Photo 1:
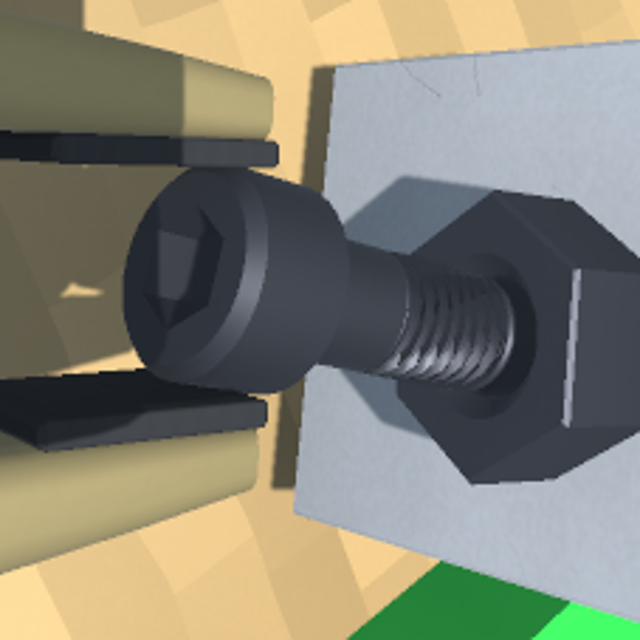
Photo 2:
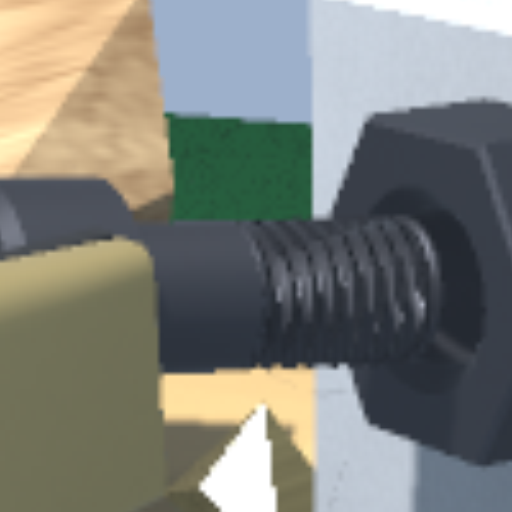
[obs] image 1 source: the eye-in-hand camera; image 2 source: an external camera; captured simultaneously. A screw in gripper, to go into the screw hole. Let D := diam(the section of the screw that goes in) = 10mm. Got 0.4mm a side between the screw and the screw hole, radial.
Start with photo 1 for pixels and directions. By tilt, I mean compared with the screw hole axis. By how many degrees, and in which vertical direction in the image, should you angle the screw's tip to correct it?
7.0° up
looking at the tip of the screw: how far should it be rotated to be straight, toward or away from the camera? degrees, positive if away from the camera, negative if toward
-5.6°
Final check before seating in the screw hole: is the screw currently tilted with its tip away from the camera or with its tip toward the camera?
It is tilted with its tip 5.6° away from the camera.
